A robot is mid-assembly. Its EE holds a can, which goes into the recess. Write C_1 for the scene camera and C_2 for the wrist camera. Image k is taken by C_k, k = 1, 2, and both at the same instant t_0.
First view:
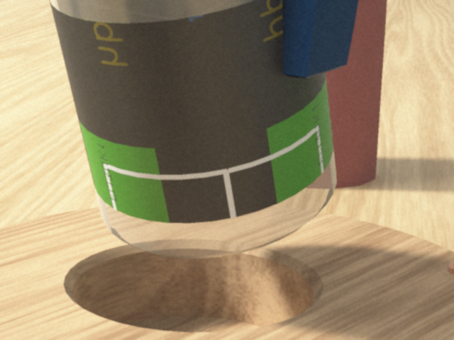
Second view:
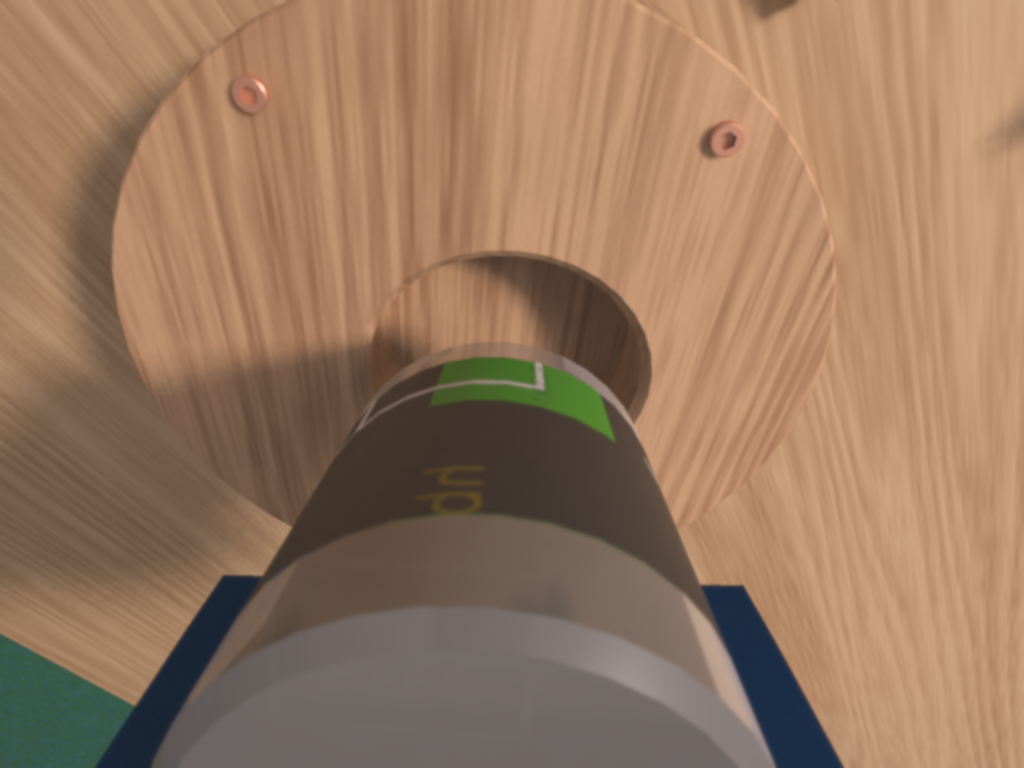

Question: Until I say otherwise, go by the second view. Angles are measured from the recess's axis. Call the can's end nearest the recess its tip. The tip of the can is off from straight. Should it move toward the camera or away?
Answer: toward
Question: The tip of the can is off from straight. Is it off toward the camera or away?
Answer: away
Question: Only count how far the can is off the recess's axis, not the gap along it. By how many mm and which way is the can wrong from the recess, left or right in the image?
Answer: 0.9 mm left
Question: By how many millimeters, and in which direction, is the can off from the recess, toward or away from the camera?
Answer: 7.7 mm away from the camera
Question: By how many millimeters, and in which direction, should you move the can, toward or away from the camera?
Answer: 7.7 mm toward the camera
